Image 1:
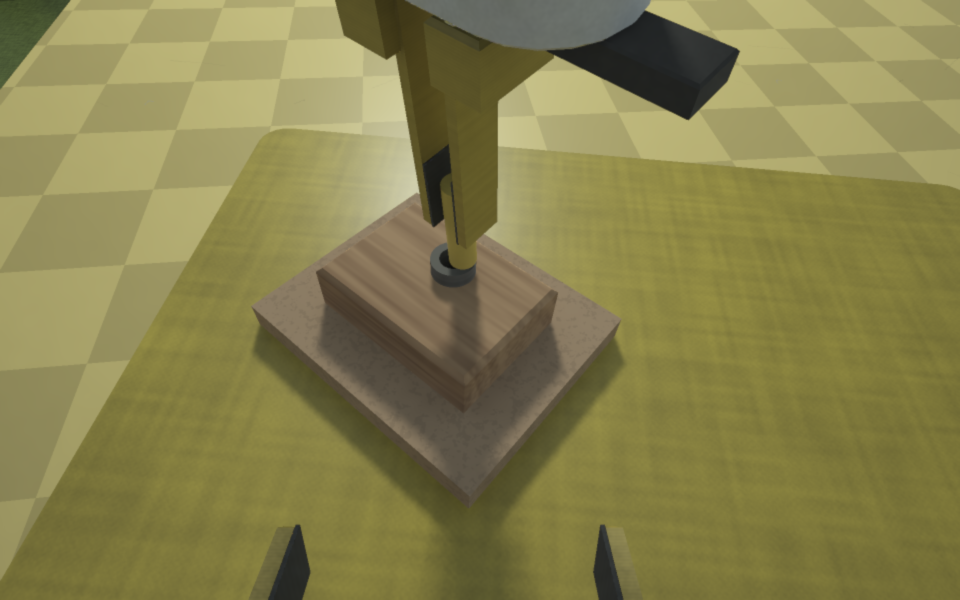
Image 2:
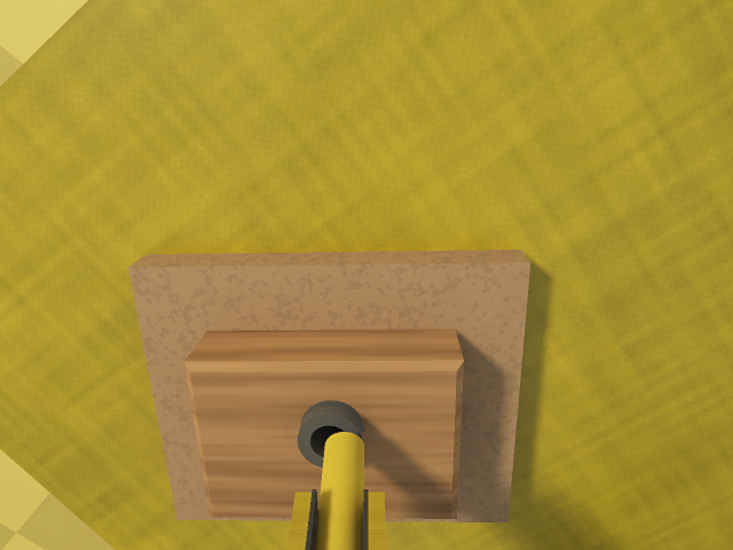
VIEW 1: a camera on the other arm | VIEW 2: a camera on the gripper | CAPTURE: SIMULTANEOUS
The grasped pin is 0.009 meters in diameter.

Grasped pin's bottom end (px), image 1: [463, 258]
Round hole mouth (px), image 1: [453, 258]
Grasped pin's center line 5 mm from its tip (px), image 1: [462, 248]
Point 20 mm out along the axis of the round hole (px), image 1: [453, 212]
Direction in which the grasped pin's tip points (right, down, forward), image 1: [0.02, 0.53, 0.85]
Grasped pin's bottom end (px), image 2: [344, 446]
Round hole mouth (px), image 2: [329, 442]
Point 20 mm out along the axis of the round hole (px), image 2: [319, 508]
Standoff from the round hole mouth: 2.3 mm
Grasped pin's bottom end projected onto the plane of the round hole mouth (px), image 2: [345, 440]
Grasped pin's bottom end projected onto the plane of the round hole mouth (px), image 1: [463, 262]
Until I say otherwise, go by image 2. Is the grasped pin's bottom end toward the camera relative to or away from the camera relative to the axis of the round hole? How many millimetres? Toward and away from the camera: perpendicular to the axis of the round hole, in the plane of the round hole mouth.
1.2 mm toward
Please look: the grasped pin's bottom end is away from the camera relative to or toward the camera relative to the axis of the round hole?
Toward
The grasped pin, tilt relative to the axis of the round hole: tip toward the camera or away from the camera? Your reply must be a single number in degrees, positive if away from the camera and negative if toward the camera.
-7
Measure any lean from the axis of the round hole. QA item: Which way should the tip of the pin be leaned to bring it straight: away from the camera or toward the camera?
The tip should be leaned 7° away from the camera.
